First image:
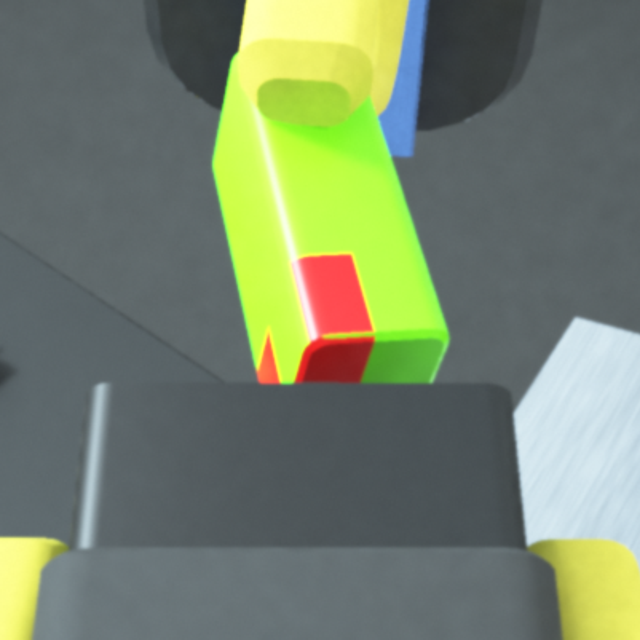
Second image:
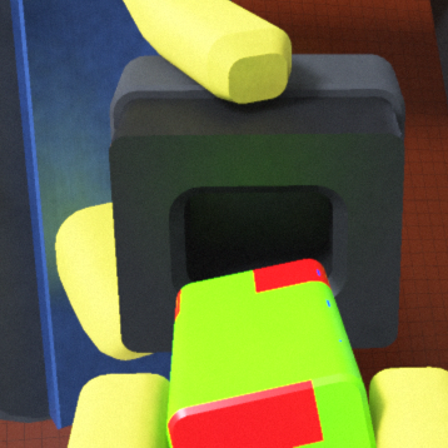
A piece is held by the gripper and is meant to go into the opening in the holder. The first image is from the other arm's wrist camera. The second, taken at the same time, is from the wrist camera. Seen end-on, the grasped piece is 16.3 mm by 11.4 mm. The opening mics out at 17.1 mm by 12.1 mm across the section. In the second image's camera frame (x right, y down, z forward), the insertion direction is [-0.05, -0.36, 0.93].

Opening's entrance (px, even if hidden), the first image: [299, 496]
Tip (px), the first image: [360, 400]
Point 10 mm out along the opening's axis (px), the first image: [299, 377]
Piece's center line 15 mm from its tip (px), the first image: [320, 251]
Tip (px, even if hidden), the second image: [258, 319]
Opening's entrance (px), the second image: [259, 246]
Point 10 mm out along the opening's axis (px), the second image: [258, 291]
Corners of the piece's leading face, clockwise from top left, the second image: [179, 289], [318, 259], [335, 348], [198, 378]
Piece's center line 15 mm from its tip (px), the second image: [265, 374]
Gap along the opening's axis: 7.9 mm
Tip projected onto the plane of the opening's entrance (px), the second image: [258, 282]
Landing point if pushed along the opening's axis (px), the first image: [362, 495]

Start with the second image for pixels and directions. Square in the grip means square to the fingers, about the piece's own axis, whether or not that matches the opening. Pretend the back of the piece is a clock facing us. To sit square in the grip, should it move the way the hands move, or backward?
It should move the way the hands move, 11°.

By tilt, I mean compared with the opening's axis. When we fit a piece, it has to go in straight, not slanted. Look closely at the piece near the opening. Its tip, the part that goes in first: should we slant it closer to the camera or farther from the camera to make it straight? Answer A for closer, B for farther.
A

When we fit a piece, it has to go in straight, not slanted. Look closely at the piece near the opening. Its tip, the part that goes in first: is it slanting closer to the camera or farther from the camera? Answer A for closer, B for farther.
B

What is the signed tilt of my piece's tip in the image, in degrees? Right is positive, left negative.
-3°

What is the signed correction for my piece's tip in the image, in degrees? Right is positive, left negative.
3°

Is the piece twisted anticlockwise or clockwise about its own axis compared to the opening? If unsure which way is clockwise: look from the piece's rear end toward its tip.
Anticlockwise

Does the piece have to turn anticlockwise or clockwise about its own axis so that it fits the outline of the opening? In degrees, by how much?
10 degrees clockwise

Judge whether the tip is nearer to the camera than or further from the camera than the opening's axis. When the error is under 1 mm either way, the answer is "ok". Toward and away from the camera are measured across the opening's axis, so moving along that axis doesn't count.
Further

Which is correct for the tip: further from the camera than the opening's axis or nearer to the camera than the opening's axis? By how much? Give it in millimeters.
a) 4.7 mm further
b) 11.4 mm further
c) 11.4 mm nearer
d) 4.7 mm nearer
a

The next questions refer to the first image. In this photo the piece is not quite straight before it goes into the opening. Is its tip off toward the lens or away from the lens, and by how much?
Toward the lens, 3°

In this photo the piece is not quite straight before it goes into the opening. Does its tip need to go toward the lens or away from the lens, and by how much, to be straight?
Away from the lens, 3°
